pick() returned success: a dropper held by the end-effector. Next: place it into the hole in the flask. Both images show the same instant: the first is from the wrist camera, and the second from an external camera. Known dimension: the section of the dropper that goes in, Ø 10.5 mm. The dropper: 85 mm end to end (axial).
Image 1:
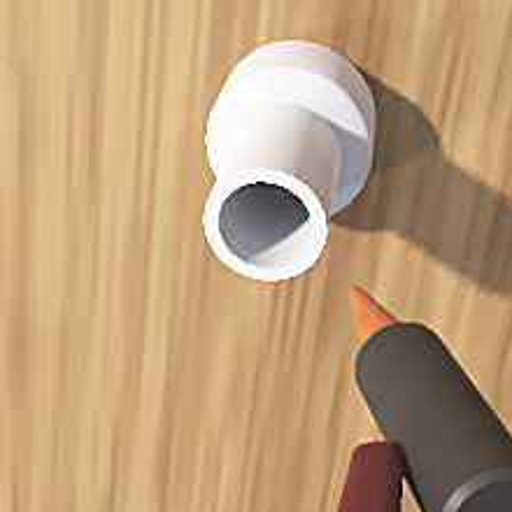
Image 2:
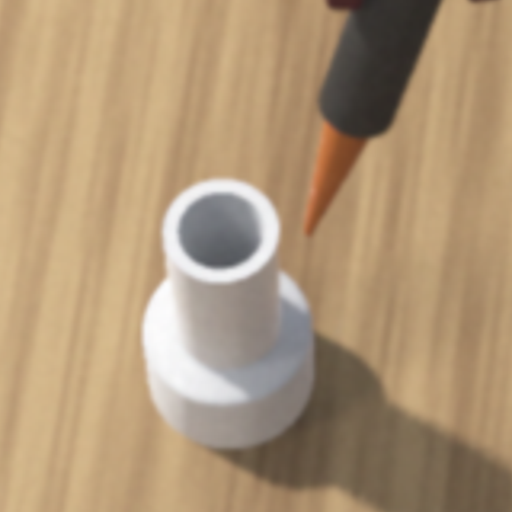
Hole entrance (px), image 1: x=265, y=226
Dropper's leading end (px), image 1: x=354, y=290
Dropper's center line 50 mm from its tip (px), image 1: x=425, y=404
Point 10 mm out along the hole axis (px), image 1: x=258, y=249
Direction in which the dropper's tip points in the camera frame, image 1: [-0.28, -0.39, 0.88]
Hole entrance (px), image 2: x=220, y=230
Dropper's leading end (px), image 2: x=308, y=232
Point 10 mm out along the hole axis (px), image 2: x=218, y=203
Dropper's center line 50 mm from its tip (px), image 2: x=376, y=54
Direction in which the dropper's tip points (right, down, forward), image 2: [-0.22, 0.41, 0.89]
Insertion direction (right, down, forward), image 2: [0.05, 0.28, 0.96]
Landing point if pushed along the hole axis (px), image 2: x=308, y=260
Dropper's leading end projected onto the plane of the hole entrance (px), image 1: x=358, y=264

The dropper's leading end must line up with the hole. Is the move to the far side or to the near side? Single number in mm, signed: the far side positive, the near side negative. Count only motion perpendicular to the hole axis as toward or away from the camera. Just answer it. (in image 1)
-3.5

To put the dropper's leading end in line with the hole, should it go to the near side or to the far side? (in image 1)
Near side

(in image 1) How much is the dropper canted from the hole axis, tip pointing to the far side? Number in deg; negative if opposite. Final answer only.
12

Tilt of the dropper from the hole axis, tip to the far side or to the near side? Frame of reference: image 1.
Far side

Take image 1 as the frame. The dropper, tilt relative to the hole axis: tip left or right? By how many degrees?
Left, 13°

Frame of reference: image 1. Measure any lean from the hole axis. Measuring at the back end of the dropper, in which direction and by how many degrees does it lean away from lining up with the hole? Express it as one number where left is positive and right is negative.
-13°

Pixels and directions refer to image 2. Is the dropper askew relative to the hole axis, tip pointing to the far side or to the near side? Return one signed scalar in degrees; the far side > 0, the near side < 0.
-8

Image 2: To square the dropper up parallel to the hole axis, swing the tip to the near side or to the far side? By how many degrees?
Far side, 8°

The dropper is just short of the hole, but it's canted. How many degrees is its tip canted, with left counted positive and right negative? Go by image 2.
+15°

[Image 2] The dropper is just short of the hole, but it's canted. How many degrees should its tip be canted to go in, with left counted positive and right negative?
-15°
